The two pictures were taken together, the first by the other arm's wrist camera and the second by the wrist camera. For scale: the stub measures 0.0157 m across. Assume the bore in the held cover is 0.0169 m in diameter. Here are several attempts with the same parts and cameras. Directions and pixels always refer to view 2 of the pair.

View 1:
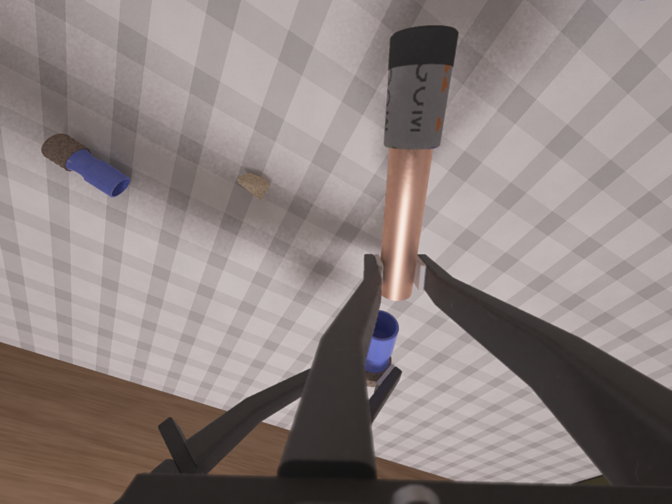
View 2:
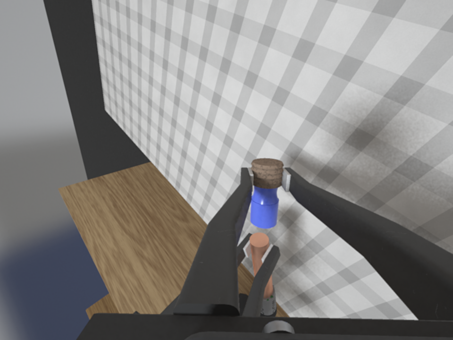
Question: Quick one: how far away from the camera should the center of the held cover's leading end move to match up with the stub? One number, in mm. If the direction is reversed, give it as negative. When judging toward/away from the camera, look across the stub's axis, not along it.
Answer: 2.9
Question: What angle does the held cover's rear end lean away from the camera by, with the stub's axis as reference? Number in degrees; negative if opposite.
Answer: 7

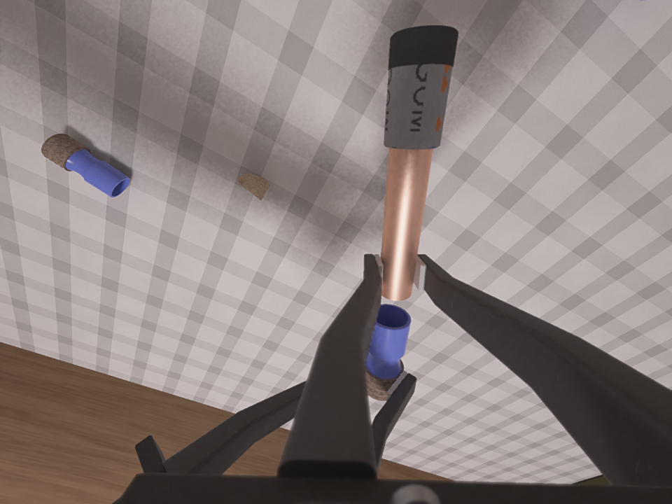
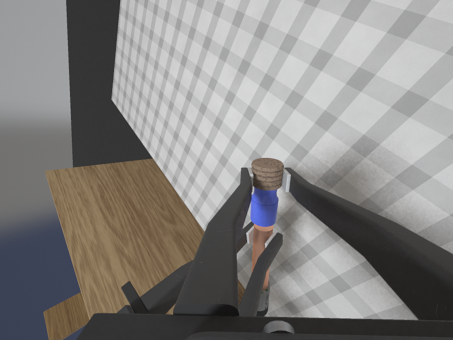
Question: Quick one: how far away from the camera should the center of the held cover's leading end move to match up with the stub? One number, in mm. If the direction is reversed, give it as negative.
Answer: 6.0
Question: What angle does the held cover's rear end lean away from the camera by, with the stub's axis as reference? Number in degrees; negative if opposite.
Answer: -4

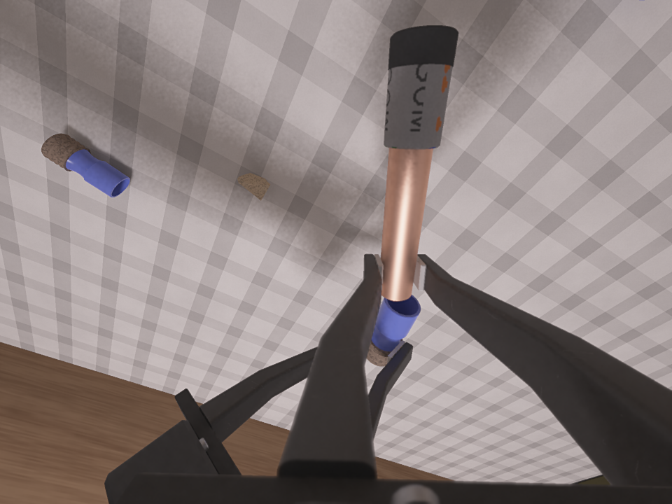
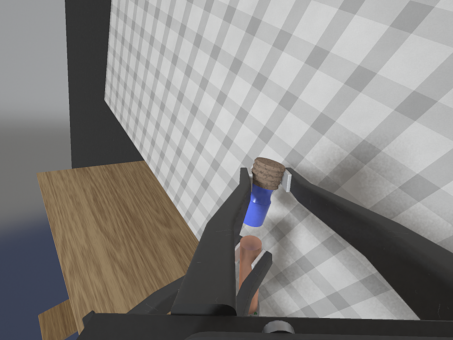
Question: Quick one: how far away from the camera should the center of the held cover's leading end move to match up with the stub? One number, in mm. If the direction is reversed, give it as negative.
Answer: -10.3

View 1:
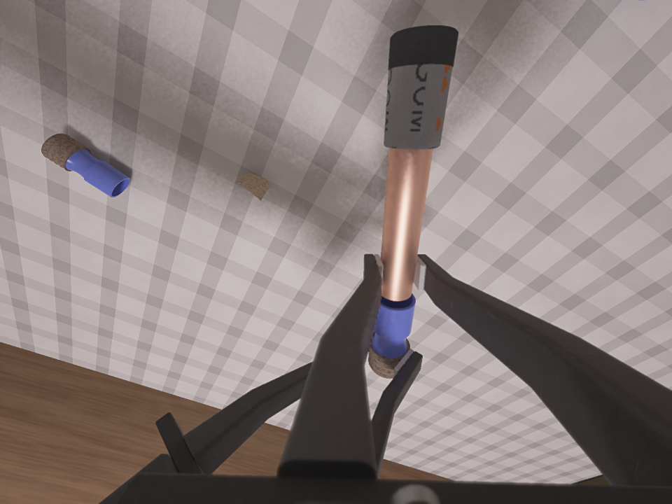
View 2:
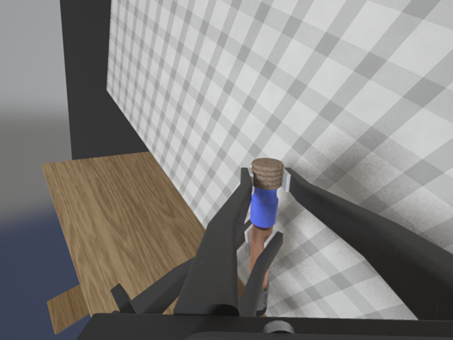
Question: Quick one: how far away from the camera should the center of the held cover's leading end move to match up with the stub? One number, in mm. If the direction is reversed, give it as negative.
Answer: -0.2
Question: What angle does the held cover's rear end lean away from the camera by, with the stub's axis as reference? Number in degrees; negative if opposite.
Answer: 0

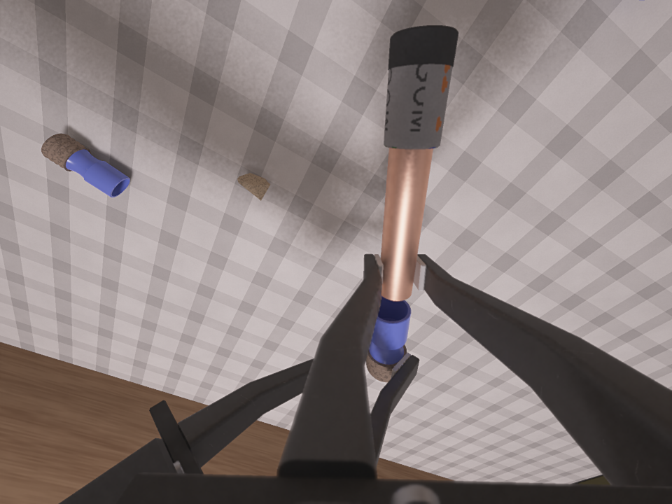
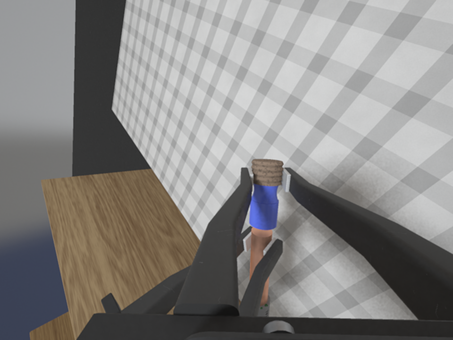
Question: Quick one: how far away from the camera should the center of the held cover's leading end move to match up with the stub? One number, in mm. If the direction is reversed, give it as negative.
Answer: 3.3
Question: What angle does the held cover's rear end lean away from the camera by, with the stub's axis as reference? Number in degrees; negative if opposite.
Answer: 6
